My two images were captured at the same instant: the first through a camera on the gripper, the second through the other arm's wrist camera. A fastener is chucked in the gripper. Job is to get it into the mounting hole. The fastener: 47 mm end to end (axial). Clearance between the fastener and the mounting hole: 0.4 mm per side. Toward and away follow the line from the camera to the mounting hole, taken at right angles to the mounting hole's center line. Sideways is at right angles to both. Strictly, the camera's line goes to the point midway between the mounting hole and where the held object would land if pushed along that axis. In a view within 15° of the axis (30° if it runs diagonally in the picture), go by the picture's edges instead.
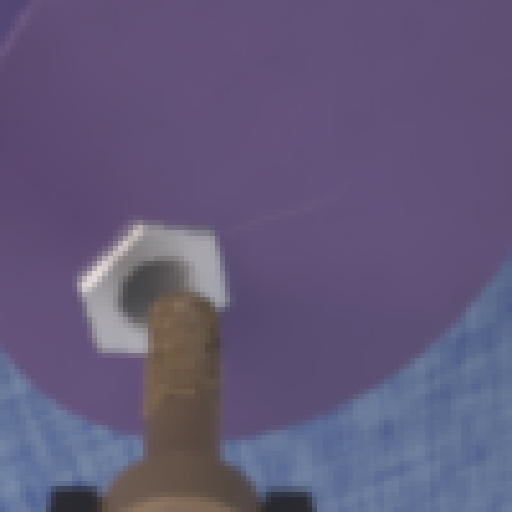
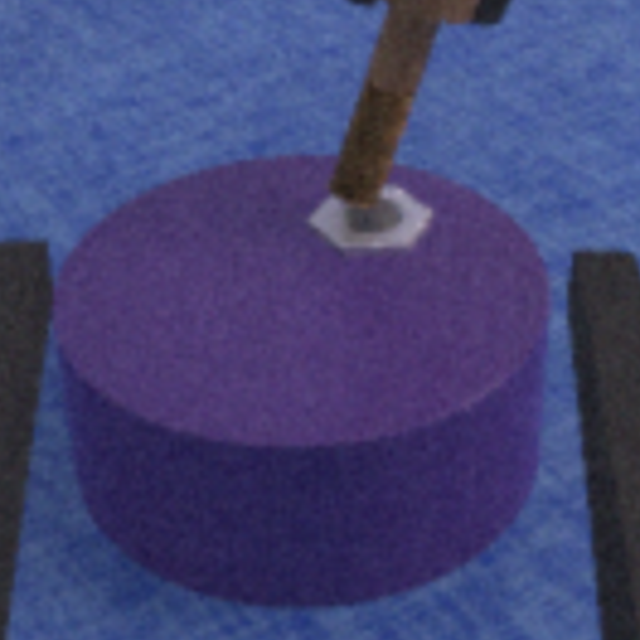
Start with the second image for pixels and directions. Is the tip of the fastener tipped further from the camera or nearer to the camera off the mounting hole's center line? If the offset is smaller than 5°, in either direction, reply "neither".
nearer

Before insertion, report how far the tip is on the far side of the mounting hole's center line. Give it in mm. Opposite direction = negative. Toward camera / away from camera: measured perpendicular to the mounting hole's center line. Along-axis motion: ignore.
0.9

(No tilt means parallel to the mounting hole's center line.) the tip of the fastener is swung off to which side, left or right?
left

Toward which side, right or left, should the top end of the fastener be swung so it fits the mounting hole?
left
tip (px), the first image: (184, 318)
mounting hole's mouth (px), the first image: (158, 295)
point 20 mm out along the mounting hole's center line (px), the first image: (208, 380)
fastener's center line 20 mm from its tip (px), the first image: (183, 411)
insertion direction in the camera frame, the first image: [-0.32, -0.67, 0.67]
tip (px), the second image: (352, 195)
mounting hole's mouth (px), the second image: (370, 214)
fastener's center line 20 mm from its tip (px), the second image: (386, 96)
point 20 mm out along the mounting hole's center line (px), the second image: (368, 118)
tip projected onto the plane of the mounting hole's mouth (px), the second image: (353, 212)
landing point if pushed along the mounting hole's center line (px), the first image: (175, 304)

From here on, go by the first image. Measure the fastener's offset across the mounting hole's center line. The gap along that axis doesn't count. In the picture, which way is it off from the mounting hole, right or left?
right

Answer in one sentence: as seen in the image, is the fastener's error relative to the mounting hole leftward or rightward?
Its error is rightward.
